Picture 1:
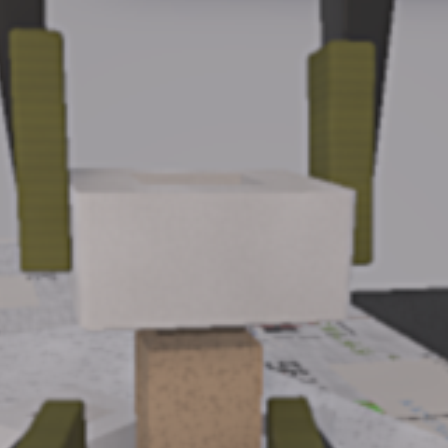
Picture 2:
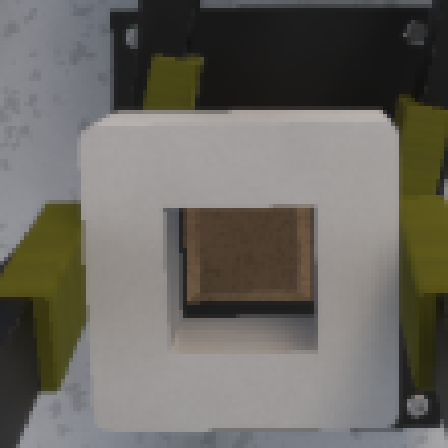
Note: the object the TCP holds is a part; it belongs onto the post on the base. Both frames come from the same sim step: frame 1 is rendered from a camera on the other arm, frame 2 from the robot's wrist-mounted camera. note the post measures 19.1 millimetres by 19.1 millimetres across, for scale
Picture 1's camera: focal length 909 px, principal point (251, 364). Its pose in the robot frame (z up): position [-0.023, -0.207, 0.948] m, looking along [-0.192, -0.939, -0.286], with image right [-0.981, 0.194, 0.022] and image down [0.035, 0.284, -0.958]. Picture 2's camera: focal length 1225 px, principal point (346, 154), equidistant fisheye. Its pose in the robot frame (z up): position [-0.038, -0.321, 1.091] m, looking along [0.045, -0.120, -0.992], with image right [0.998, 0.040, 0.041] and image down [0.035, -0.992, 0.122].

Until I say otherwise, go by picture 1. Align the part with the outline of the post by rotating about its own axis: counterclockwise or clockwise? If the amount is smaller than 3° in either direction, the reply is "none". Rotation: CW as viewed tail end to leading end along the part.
none
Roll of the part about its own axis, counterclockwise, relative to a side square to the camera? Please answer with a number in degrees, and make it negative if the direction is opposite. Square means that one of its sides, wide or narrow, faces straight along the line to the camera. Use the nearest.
+11
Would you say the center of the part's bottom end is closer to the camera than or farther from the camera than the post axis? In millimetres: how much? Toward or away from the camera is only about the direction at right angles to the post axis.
0 mm
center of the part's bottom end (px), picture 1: (195, 297)
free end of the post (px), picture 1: (196, 322)
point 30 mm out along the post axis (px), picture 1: (196, 143)
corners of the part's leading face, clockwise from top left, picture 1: (65, 276), (279, 271), (352, 321), (80, 332)
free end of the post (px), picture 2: (248, 243)
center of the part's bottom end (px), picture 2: (247, 251)
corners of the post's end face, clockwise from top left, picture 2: (196, 194), (297, 193), (299, 291), (199, 292)
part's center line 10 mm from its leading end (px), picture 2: (244, 265)
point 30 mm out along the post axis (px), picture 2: (239, 289)
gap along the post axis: 4 mm
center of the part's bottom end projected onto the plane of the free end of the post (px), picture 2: (248, 245)
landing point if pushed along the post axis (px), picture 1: (195, 322)
